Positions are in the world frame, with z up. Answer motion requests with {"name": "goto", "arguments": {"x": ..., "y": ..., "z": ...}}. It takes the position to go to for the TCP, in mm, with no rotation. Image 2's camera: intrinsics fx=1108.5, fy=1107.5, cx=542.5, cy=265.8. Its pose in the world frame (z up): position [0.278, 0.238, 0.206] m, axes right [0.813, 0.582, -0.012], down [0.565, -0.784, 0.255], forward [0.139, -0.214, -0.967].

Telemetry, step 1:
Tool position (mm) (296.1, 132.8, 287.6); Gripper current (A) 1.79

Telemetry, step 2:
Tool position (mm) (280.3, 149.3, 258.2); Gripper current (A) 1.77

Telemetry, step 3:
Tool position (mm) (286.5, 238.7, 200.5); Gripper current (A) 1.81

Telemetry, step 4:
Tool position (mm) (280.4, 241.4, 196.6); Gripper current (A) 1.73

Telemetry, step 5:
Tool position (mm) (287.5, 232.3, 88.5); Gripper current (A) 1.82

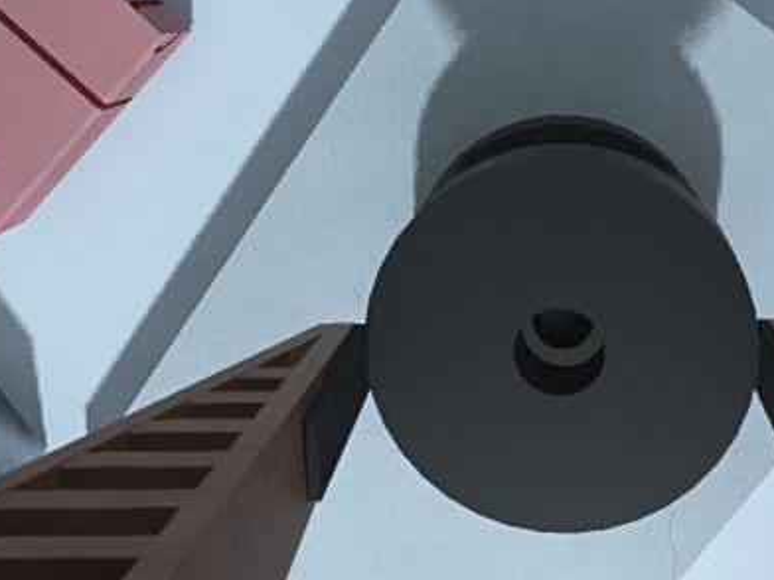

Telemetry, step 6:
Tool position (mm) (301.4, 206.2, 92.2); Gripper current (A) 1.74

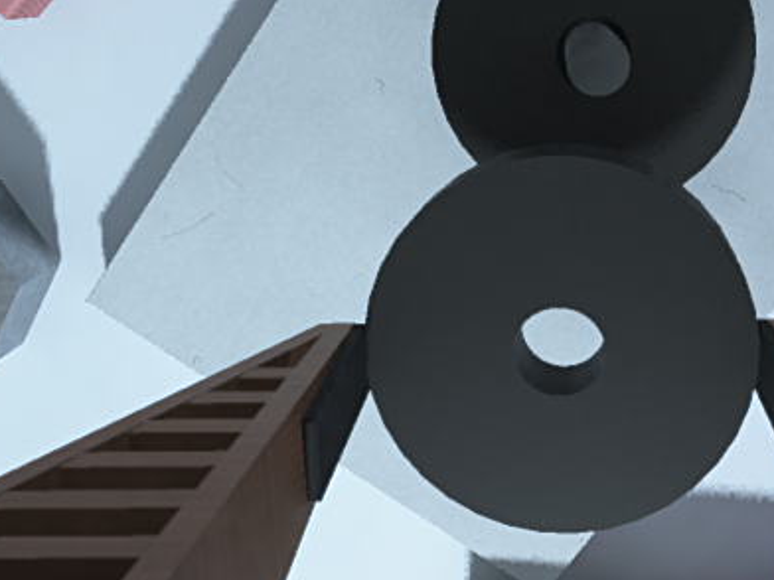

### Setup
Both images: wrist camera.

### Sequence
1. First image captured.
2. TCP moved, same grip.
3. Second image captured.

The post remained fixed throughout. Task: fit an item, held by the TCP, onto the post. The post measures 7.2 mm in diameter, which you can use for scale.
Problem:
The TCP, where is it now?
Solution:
(301.4, 206.2, 92.2)
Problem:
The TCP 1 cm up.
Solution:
{"name": "goto", "arguments": {"x": 301.4, "y": 206.2, "z": 102.2}}
